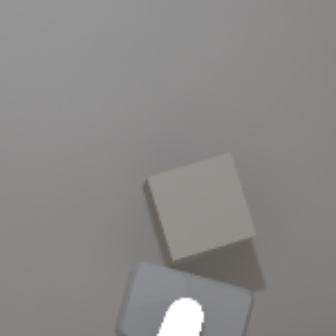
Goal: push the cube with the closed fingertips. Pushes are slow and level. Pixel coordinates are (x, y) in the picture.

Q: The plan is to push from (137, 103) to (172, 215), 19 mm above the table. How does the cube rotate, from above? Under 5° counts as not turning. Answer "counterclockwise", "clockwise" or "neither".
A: counterclockwise
